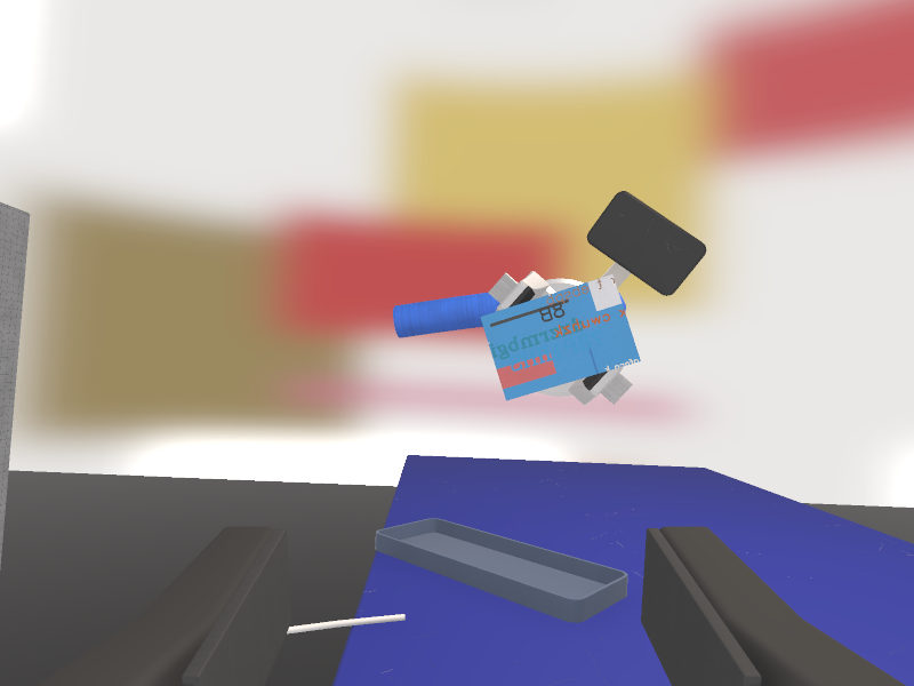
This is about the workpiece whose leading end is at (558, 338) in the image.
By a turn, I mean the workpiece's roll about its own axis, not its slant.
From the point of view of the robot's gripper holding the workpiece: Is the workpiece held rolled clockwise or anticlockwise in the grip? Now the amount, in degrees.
31° anticlockwise

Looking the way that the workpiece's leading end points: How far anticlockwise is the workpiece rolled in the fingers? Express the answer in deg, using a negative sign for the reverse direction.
31

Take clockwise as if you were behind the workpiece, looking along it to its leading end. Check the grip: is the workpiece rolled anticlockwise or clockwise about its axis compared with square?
Anticlockwise
